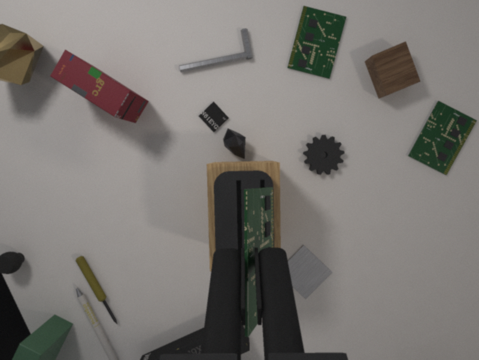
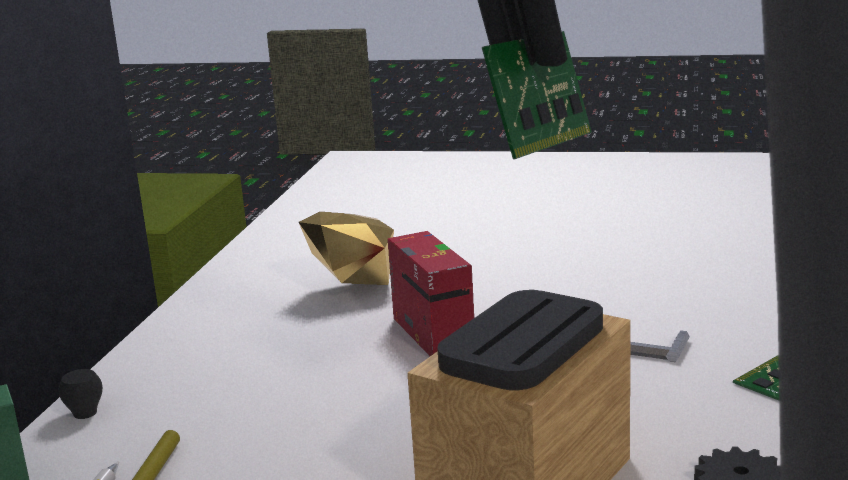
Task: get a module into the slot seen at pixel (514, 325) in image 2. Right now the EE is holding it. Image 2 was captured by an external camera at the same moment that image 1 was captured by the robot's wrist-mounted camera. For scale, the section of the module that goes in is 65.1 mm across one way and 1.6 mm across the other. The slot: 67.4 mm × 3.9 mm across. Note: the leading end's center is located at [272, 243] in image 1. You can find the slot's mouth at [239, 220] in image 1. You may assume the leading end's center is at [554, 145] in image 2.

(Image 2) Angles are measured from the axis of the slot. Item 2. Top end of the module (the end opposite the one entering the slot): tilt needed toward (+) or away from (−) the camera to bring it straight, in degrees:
14°

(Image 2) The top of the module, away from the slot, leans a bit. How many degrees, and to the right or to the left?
14° to the left

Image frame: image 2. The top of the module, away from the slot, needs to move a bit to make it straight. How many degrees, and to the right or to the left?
14° to the right

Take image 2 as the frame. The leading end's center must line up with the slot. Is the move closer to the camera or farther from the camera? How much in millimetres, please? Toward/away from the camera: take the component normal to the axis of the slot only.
Farther, 7.3 mm

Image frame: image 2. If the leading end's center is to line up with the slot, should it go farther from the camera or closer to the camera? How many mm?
Farther, 7.3 mm

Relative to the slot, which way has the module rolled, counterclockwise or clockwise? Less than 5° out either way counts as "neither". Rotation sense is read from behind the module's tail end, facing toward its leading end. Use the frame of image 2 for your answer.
neither
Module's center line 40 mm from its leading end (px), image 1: [250, 259]
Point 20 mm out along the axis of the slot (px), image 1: [238, 225]
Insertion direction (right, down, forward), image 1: [0.02, -0.08, 1.00]
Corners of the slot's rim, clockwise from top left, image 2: [471, 353], [546, 298], [553, 299], [479, 355]
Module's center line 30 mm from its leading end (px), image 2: [535, 76]
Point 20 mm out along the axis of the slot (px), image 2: [513, 285]
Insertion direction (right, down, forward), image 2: [0.06, 0.94, 0.34]
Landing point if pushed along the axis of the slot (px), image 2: [558, 331]
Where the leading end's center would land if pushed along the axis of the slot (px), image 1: [263, 215]

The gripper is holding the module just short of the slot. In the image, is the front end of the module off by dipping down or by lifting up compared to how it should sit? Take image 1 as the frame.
down

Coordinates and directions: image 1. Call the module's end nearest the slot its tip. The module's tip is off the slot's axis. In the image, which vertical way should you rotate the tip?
Up
